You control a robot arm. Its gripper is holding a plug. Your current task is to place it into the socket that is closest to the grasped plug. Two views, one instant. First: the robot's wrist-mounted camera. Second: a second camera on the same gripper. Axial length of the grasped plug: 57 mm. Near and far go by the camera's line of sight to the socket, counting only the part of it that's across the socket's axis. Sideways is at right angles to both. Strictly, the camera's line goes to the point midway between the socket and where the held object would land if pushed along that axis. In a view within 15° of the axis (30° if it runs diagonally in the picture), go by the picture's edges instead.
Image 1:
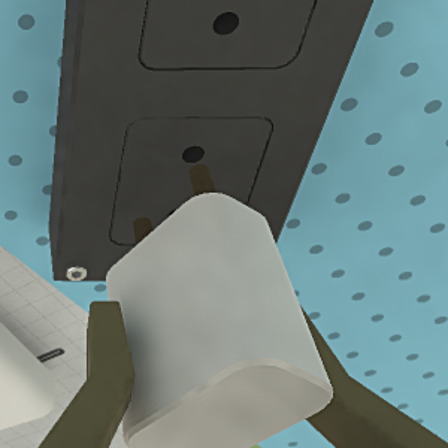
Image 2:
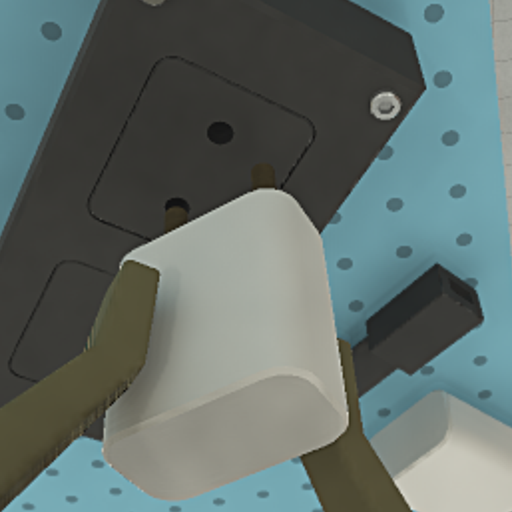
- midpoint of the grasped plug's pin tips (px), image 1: x=169, y=197
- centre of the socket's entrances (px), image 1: x=185, y=186
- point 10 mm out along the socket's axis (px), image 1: x=195, y=215
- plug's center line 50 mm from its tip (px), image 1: x=213, y=385
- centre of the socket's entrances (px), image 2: x=198, y=171
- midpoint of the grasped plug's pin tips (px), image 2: x=218, y=192
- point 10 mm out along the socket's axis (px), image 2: x=195, y=203
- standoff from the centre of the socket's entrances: 3.9 mm
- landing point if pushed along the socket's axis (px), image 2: x=219, y=180
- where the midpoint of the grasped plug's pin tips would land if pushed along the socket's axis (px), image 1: x=165, y=186
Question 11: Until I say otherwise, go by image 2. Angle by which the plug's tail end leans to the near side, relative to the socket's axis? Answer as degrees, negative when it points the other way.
-1
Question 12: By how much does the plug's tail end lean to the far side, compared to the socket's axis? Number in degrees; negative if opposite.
1
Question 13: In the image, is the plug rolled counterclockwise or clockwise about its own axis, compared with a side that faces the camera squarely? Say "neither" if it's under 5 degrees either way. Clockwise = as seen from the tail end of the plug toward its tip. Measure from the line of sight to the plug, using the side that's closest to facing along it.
counterclockwise
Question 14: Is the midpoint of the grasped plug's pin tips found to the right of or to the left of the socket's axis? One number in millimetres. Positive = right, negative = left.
4.1
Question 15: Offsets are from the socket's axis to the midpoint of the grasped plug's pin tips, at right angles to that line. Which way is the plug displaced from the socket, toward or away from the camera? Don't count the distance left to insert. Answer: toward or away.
away
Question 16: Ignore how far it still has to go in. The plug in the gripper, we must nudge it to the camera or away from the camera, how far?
To the camera, 1.7 mm.
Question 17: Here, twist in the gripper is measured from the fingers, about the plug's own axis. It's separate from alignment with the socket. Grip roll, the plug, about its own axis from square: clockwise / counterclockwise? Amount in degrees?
clockwise, 32 degrees
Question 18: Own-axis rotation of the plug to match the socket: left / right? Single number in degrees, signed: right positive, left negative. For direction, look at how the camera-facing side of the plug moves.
-32
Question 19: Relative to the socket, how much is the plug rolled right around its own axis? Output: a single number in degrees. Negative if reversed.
32
